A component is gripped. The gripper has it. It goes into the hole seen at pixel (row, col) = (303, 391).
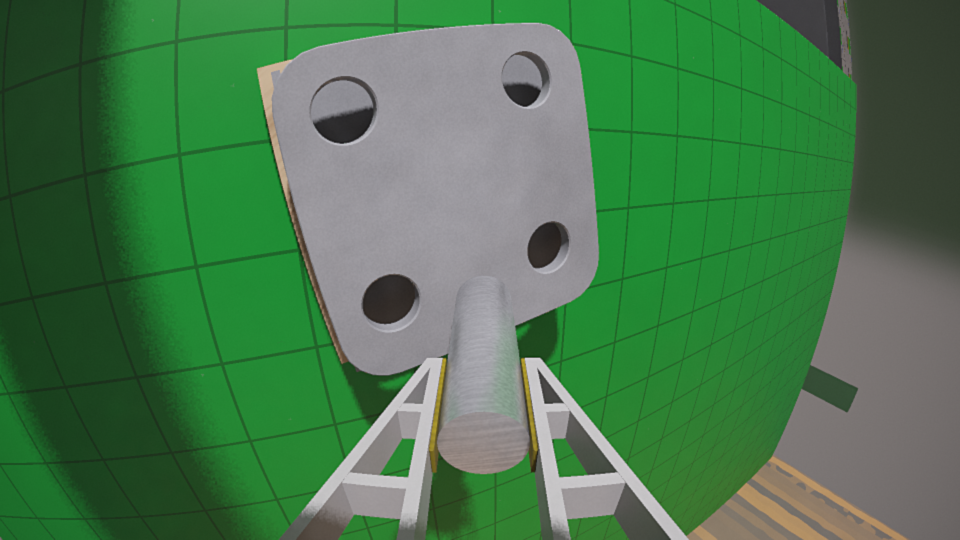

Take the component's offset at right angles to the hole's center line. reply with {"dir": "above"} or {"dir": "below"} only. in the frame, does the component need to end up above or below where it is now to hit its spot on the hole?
{"dir": "below"}

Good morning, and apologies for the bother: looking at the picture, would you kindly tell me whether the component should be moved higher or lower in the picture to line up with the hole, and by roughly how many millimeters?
Lower, by 1.8 mm

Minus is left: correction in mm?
-28.3 mm

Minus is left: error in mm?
28.3 mm

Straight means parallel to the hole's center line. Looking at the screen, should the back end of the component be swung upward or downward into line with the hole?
upward

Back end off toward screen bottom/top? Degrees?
Toward screen bottom, 3°

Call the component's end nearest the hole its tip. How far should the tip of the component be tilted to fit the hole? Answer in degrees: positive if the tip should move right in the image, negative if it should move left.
-27°

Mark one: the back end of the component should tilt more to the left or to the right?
right
